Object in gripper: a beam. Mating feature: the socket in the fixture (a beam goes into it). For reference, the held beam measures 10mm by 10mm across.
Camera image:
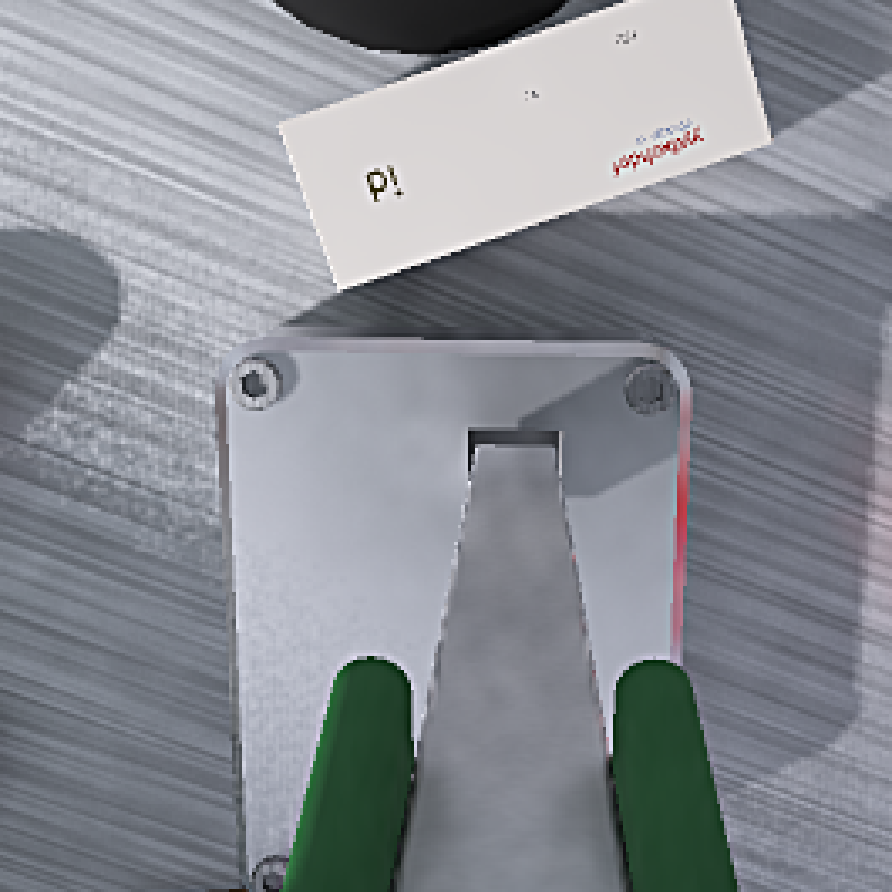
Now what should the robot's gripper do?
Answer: It's lined up and straight, so guide it straight in.
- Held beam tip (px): (515, 486)
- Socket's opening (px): (515, 476)
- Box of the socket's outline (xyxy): [468, 429, 563, 523]
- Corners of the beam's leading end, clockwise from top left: (474, 444), (556, 445), (555, 526), (474, 525)
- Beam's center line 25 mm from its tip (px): (515, 527)
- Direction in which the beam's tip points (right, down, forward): [-0.03, -0.26, 0.96]
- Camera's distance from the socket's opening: 18.0 cm

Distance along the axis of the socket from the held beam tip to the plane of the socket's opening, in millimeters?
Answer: Can't tell exactly from nearly end-on: probably 0 to 10 mm. A side view would help.
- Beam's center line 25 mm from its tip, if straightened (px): (515, 528)
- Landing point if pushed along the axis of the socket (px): (515, 479)
